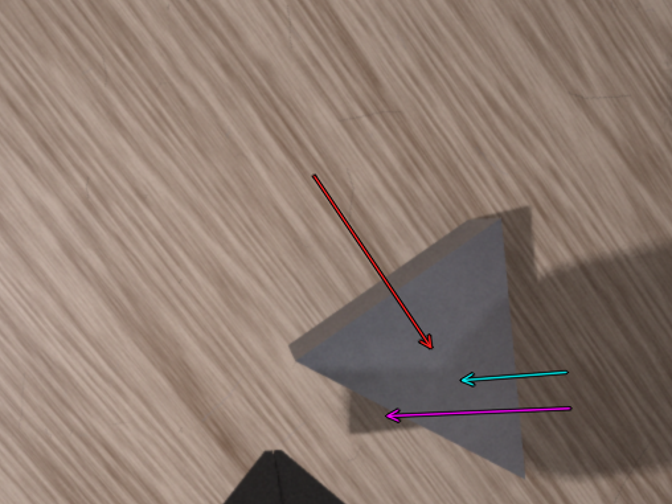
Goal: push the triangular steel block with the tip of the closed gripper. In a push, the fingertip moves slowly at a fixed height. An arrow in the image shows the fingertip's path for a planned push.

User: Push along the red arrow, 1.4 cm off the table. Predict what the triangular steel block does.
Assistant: It slides along with almost no turn.
